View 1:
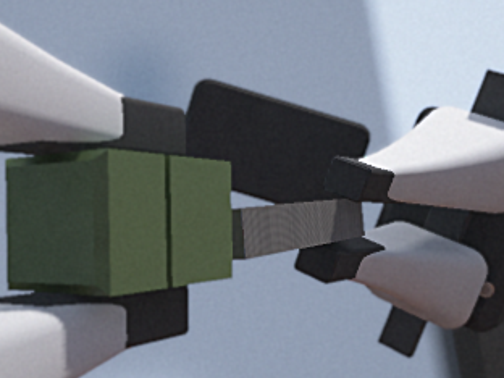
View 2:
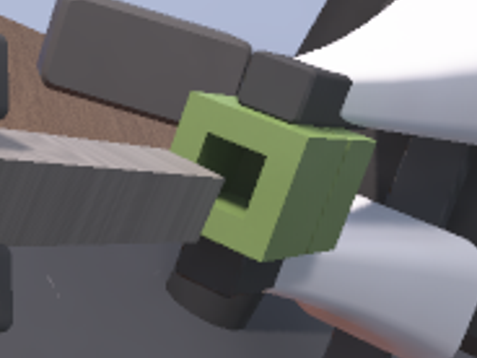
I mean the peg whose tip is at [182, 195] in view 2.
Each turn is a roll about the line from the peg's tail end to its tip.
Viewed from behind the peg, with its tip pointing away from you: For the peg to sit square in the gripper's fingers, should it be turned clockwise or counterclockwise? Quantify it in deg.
26 deg counterclockwise
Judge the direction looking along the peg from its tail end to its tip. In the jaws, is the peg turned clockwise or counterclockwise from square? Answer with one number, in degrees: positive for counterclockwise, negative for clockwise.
-26
